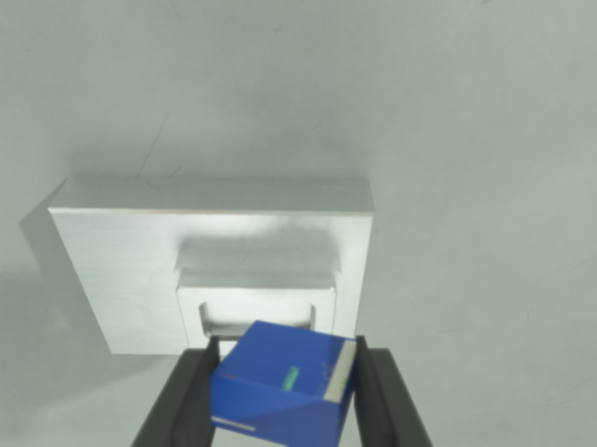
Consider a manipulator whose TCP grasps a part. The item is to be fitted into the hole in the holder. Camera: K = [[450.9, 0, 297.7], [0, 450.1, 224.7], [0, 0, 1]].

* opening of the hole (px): (258, 322)
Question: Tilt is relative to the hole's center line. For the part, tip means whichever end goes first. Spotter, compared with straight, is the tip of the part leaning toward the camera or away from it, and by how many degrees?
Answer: Away from the camera, 24°
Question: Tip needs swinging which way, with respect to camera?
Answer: Toward the camera.
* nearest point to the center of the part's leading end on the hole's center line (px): (254, 368)
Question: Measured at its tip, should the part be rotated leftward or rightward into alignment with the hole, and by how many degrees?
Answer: Leftward, 17°
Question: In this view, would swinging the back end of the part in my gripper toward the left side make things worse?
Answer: Yes
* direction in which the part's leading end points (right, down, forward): [0.28, -0.25, 0.93]
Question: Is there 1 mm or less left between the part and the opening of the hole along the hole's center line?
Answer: no
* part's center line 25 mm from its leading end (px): (272, 414)
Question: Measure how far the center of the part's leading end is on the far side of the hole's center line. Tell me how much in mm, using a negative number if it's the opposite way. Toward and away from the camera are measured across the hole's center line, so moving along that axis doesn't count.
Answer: -8.6
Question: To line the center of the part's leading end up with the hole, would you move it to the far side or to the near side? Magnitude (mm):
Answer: far side, 8.6 mm
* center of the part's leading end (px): (304, 351)
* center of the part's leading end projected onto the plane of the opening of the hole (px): (303, 305)
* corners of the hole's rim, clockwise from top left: (201, 303), (312, 304), (310, 339), (208, 338)
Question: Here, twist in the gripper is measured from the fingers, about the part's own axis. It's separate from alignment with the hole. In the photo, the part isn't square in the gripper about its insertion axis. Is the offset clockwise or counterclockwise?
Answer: Clockwise
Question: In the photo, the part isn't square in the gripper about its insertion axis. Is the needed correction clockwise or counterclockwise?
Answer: Counterclockwise
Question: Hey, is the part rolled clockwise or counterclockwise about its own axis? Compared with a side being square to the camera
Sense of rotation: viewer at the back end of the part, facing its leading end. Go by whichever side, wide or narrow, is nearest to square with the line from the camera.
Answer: counterclockwise
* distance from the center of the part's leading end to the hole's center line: 15.6 mm
